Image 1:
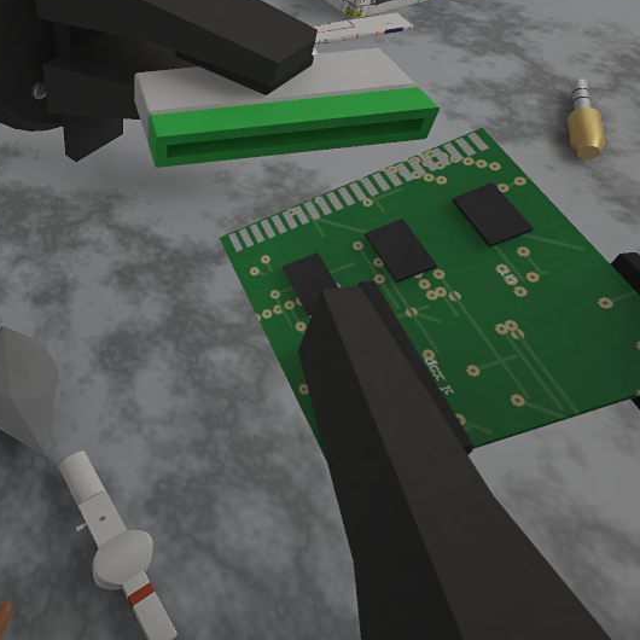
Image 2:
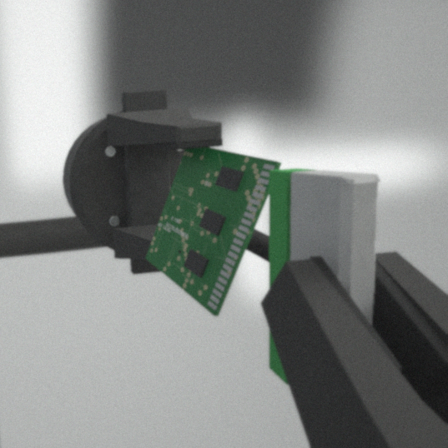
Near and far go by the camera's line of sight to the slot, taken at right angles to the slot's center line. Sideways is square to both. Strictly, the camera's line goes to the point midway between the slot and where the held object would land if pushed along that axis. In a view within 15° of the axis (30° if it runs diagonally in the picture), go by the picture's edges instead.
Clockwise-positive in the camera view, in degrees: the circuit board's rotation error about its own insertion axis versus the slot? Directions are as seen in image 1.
-21°
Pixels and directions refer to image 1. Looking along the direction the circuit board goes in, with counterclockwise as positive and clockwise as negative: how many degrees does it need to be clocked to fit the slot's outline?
-21°
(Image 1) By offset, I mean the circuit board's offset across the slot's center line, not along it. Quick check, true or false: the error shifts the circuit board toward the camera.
False
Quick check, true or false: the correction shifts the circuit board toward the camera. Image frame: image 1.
True
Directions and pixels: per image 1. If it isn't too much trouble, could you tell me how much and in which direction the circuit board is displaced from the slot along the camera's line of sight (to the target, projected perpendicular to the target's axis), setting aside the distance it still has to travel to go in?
5.8 mm away from the camera
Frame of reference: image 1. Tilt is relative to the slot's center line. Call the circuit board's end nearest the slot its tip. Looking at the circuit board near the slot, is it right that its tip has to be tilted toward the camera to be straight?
No
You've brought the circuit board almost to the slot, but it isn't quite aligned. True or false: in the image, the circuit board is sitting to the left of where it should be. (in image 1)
False
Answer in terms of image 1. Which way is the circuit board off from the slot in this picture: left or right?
right
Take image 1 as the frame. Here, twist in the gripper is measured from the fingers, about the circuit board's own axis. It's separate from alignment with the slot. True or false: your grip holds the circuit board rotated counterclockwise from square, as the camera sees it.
True
